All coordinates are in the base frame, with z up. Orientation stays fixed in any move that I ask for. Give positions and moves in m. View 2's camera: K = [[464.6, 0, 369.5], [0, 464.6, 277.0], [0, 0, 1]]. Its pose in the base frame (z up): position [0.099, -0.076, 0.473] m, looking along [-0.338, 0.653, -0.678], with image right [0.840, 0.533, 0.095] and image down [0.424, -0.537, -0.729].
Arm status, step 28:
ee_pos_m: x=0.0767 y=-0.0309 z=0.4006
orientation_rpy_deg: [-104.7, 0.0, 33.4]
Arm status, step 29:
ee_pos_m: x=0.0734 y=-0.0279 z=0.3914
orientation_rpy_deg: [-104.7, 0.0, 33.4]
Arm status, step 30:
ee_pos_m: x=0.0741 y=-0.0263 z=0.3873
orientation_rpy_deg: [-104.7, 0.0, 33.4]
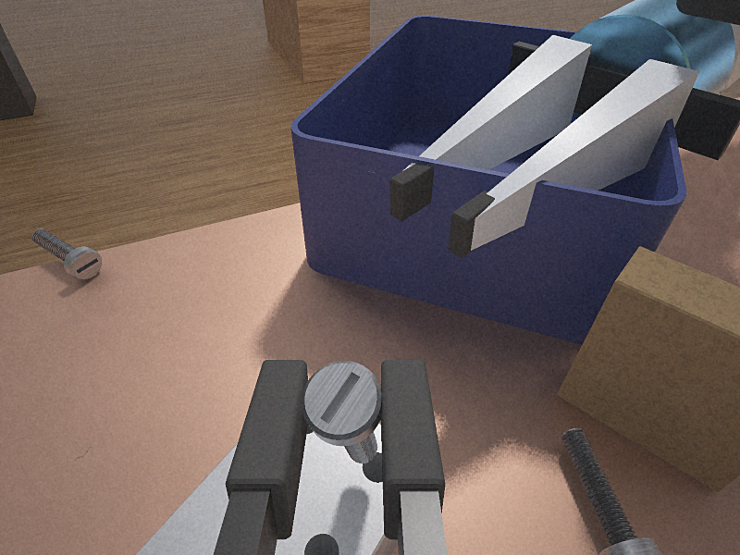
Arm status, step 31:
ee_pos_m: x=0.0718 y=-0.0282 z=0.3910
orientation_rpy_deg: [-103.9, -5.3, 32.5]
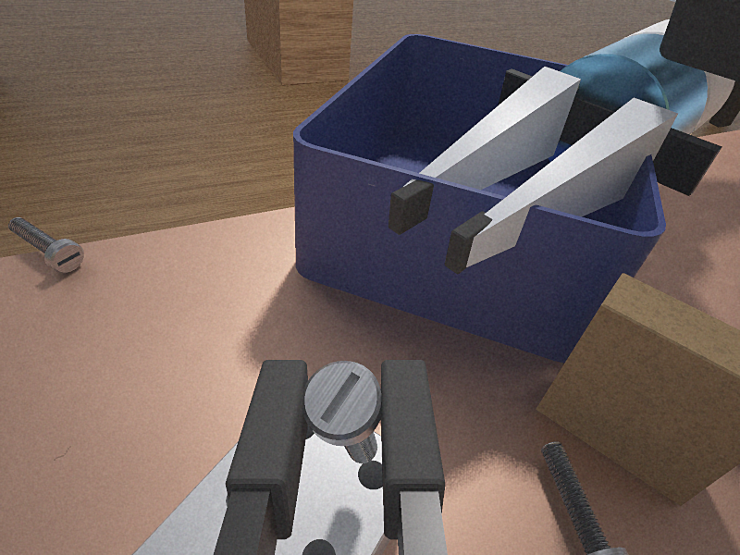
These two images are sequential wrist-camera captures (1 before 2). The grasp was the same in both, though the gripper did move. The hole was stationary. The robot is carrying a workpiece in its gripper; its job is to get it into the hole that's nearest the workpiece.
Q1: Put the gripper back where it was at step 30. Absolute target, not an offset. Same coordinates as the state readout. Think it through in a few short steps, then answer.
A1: Now at x=0.0718 y=-0.0282 z=0.3910
Move by x=0.0023 y=0.0019 z=-0.0037
x: 0.0718 + 0.0023 = 0.0741
y: -0.0282 + 0.0019 = -0.0263
z: 0.3910 - 0.0037 = 0.3873
=> x=0.0741 y=-0.0263 z=0.3873
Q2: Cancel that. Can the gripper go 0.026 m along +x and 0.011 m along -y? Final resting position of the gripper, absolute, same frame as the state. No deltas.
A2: x=0.0978 y=-0.0392 z=0.3910
